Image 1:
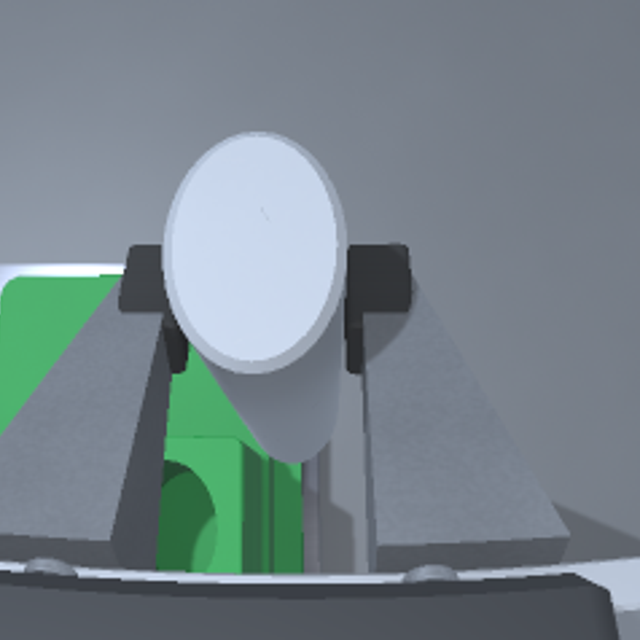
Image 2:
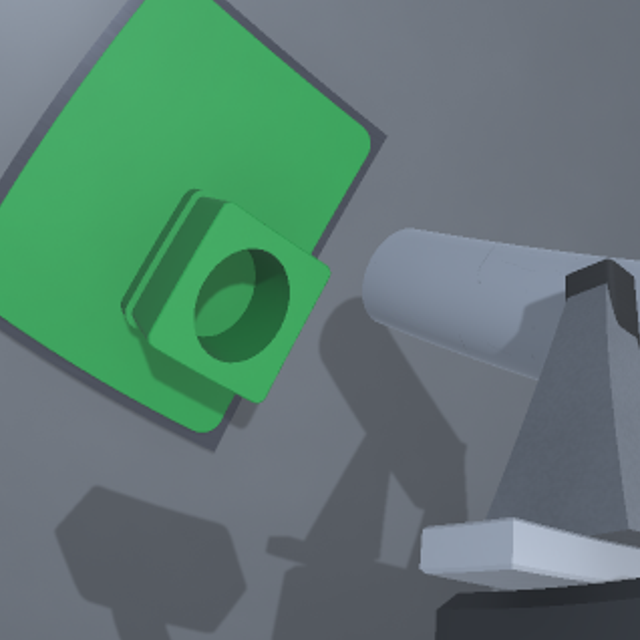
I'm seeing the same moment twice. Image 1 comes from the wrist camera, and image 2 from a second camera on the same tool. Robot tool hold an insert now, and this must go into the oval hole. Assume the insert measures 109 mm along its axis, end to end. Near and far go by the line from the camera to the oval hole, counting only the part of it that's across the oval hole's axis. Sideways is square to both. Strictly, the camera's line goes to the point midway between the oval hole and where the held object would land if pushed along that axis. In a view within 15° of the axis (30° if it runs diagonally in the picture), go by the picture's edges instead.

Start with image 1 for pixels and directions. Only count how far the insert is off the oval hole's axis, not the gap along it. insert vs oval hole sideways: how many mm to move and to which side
30.7 mm, left
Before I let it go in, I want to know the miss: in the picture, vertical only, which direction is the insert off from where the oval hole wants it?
Up
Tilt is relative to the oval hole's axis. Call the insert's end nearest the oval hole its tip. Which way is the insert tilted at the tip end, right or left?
Left
